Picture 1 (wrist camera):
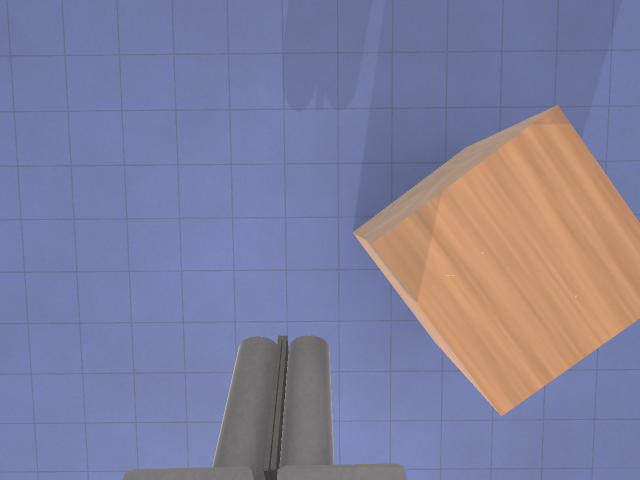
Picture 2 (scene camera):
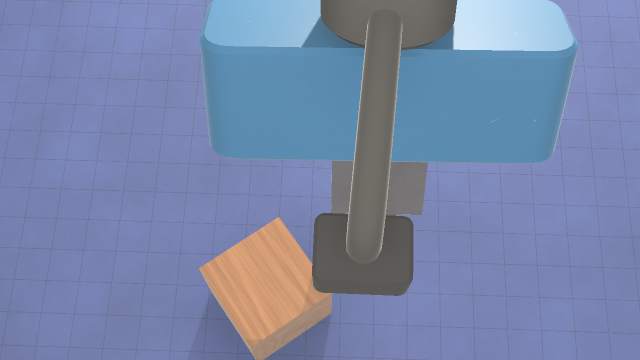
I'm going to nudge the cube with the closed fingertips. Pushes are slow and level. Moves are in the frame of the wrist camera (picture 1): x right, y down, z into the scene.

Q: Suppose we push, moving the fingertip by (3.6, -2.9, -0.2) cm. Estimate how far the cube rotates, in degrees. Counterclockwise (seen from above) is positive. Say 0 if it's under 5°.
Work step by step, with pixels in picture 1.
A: The push goes from (284, 354) to (429, 241).
In picture 1, it goes mostly right.
The center of mass is at (479, 253). Projected to the push's height, it's at (502, 258).
The push's line passes above the center of mass.
Pushing right, above the center of mass, turns it clockwise.
Answer: -22

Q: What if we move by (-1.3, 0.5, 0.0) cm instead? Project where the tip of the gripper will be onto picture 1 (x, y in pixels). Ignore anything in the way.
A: (233, 373)
